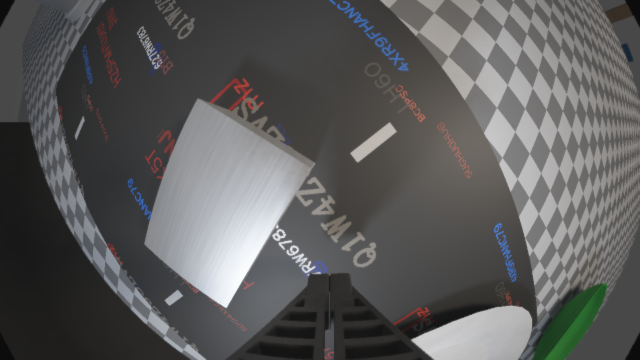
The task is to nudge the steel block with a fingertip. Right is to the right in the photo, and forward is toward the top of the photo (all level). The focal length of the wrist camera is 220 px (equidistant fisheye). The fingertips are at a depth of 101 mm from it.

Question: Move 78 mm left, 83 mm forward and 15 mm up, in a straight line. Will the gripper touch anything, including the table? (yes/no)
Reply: yes

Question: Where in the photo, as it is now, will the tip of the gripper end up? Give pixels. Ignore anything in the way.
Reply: [156, 114]
